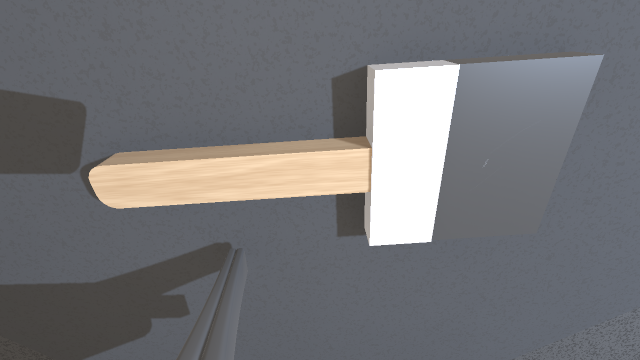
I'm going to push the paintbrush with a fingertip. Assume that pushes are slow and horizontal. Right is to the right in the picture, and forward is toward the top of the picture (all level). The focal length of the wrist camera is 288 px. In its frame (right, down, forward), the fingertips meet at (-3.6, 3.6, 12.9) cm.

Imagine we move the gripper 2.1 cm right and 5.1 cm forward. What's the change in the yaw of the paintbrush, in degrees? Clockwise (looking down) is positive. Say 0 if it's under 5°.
15
